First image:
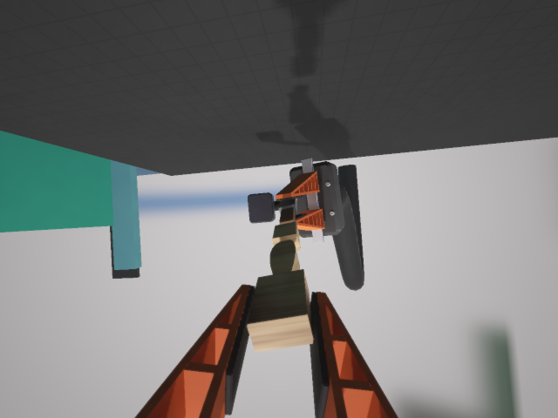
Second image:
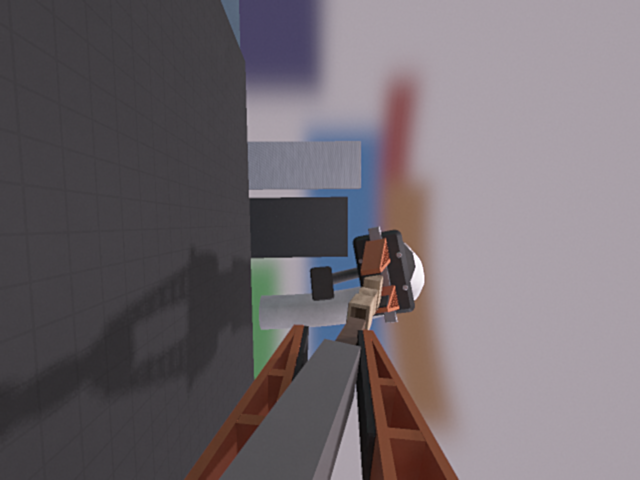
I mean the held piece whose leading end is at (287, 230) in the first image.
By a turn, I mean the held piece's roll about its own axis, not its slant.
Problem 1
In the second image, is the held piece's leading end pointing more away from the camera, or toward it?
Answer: toward
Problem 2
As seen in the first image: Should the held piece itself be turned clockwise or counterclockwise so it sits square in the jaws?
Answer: clockwise
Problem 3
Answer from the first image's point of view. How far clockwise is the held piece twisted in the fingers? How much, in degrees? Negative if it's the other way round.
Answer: -18
